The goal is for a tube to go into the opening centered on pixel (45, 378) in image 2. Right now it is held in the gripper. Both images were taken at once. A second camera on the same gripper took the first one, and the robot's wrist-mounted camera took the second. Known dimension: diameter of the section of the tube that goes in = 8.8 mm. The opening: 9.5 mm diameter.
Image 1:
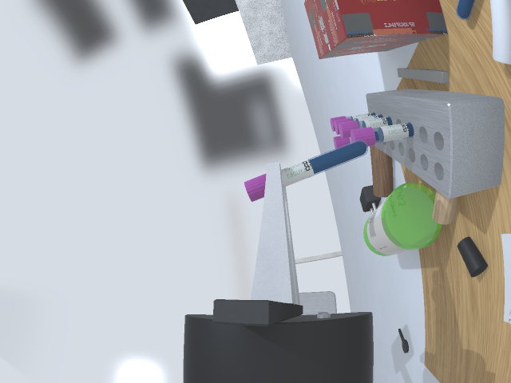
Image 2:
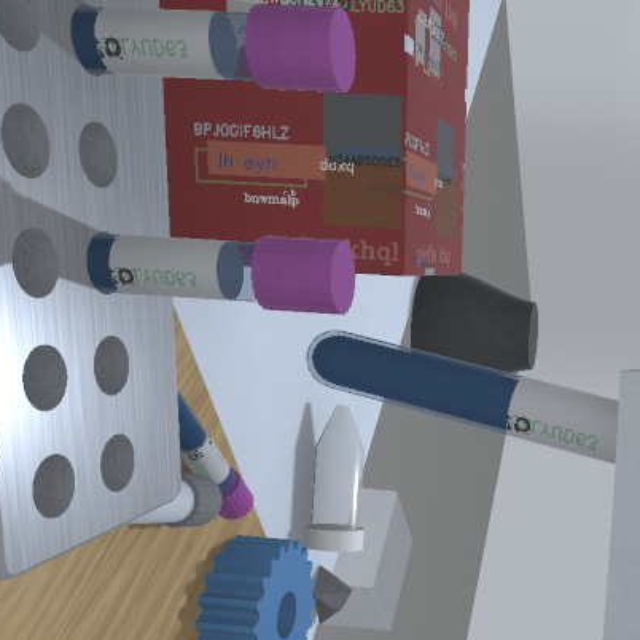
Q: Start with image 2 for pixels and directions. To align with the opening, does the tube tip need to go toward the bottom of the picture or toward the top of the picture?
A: down

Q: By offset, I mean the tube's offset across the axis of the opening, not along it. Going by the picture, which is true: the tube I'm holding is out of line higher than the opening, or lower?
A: higher

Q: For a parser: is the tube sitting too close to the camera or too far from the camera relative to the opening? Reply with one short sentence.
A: It is too far from the camera.

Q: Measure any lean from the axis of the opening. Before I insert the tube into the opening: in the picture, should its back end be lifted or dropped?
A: Lifted

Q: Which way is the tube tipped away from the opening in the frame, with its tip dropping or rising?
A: rising

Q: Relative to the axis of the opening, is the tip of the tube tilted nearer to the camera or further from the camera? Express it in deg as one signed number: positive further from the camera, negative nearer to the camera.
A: 7

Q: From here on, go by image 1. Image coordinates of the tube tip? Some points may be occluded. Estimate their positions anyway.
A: [366, 145]

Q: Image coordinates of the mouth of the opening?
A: [424, 162]

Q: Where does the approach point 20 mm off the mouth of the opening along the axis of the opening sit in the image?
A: [394, 168]

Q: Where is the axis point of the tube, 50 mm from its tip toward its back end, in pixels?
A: [281, 179]

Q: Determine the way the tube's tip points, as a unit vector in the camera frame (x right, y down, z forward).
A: [0.93, -0.36, -0.08]

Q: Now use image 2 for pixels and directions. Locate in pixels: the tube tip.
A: [311, 352]

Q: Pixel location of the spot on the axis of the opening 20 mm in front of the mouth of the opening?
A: [180, 387]

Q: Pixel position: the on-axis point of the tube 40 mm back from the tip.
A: [559, 417]

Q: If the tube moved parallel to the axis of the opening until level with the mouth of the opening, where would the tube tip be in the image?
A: [103, 338]

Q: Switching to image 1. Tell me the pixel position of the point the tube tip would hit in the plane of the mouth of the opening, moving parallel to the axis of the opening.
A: [419, 136]

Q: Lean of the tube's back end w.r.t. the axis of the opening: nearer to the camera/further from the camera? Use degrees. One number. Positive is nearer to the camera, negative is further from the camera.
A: 6

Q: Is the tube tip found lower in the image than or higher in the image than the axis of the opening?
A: higher
